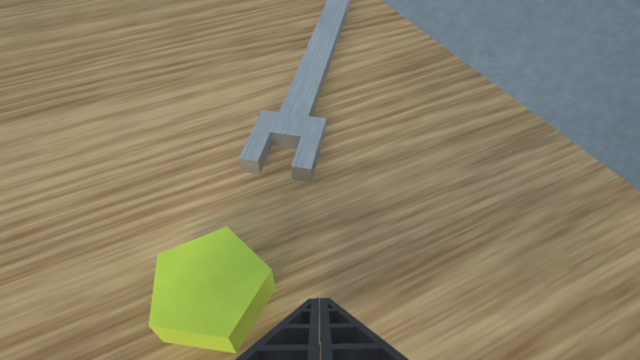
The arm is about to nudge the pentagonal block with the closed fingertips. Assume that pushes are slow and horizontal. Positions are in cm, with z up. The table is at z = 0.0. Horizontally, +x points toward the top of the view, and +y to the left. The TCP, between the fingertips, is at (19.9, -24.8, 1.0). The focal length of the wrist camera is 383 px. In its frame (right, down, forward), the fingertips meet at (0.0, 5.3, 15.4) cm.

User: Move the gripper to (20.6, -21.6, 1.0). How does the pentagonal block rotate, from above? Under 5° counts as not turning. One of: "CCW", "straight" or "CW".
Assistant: straight
